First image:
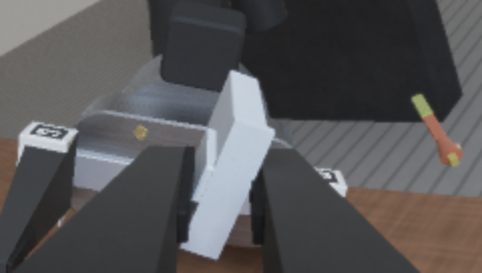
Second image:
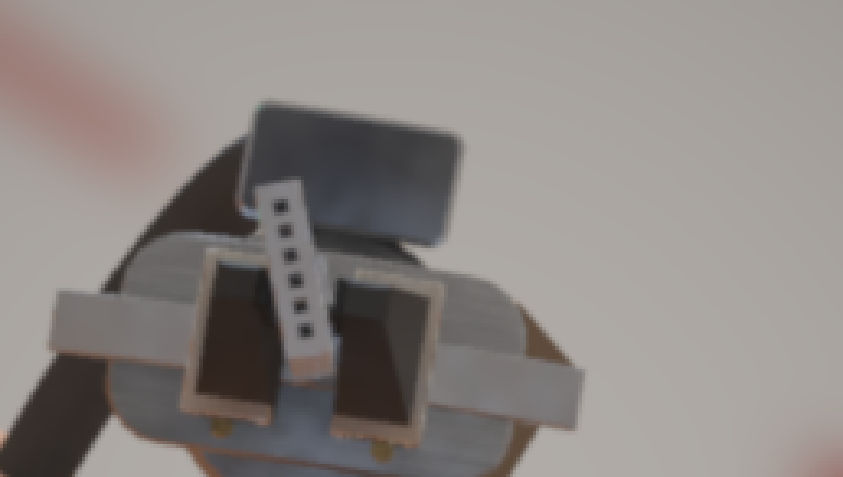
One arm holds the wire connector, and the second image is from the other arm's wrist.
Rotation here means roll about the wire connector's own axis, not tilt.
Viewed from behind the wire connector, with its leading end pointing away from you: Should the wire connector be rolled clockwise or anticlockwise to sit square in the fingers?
Anticlockwise
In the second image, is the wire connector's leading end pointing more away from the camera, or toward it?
Toward
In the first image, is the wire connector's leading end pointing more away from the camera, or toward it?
Away
